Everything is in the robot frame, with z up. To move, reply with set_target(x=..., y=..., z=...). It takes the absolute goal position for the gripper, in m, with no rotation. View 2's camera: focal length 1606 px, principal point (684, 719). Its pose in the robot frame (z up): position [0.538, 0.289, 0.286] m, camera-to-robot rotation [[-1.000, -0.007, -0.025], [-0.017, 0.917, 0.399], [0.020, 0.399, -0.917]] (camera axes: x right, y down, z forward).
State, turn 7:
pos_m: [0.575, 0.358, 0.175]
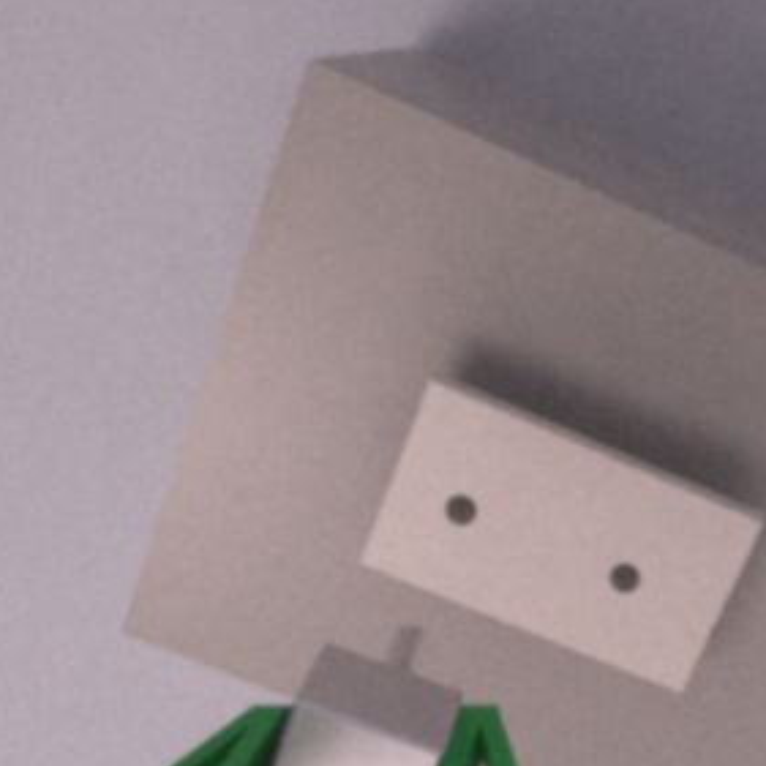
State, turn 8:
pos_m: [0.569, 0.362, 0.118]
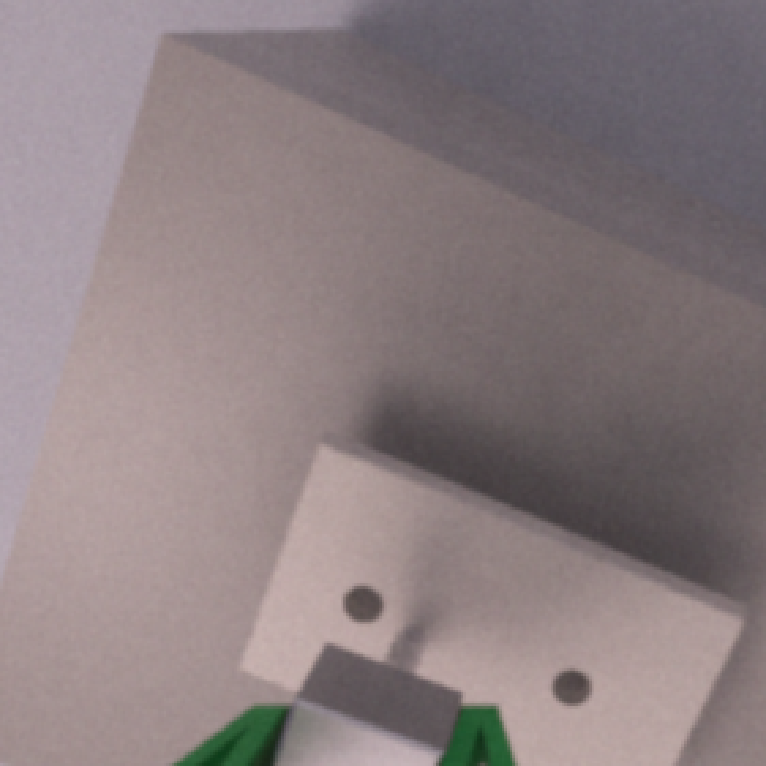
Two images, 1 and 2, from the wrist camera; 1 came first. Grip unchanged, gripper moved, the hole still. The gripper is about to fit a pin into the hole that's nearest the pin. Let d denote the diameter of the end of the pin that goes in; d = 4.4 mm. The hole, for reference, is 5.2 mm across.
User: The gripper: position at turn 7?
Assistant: [0.575, 0.358, 0.175]
